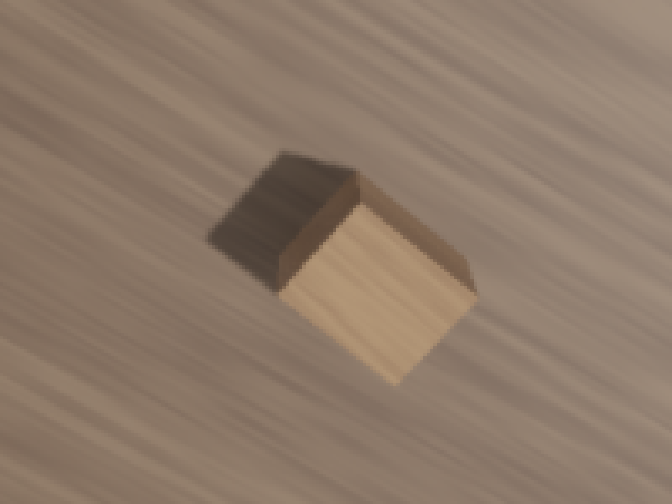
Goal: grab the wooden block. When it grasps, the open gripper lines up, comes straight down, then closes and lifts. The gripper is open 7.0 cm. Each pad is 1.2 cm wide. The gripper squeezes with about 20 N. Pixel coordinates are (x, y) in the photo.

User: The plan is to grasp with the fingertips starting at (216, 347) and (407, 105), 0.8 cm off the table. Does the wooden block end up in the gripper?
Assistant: Yes.
